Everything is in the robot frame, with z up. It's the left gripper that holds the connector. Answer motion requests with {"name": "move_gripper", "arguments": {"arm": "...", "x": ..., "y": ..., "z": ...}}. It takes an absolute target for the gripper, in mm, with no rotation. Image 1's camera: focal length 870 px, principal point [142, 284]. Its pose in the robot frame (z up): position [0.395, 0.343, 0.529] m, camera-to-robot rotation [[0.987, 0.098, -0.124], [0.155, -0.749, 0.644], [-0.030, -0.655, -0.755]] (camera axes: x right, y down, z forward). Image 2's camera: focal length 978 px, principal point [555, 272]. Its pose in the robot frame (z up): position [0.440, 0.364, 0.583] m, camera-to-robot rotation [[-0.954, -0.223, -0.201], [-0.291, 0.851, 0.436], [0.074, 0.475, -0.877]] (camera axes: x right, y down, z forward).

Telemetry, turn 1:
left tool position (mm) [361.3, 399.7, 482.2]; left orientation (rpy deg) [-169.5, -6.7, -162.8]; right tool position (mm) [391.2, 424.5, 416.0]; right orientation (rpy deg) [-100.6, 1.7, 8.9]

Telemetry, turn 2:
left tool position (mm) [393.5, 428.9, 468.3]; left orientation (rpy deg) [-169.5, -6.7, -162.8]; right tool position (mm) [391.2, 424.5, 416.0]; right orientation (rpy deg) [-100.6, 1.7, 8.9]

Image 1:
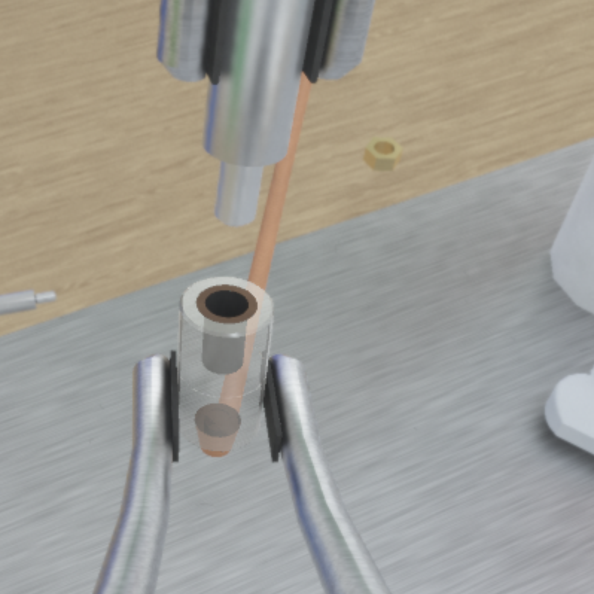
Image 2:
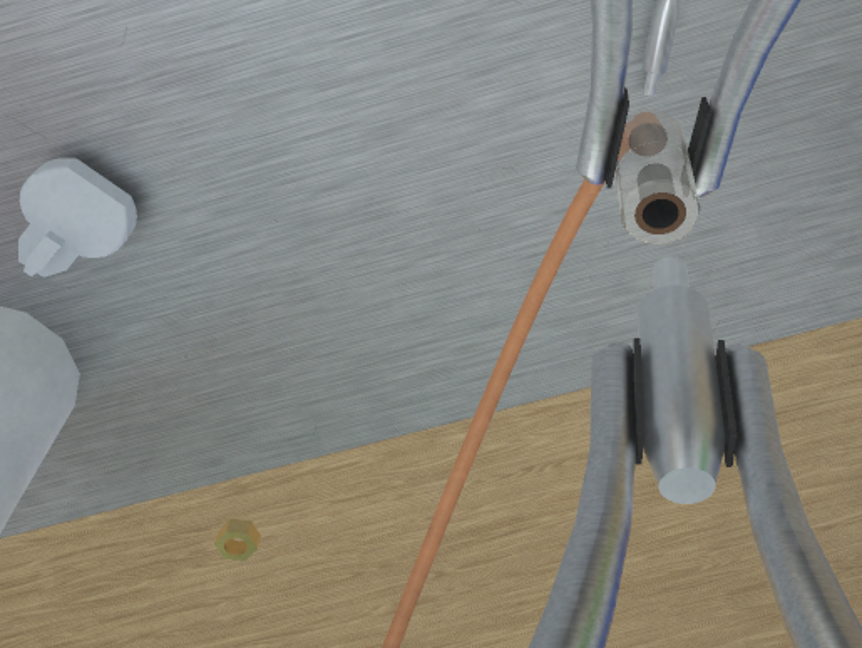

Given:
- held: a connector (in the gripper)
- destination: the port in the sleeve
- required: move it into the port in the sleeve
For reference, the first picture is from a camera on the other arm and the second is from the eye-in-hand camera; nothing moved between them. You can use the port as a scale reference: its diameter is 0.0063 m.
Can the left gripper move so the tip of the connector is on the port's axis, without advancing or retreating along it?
{"name": "move_gripper", "arguments": {"arm": "left", "x": 393.4, "y": 429.1, "z": 468.3}}

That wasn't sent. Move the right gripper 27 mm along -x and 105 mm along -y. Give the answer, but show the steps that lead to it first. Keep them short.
Now at [391.2, 424.5, 416.0]
Move by [-27.0, -105.0, 0.0]
x: 391.2 - 27.0 = 364.2
y: 424.5 - 105.0 = 319.5
z: 416.0 + 0.0 = 416.0
Answer: {"name": "move_gripper", "arguments": {"arm": "right", "x": 364.2, "y": 319.5, "z": 416.0}}
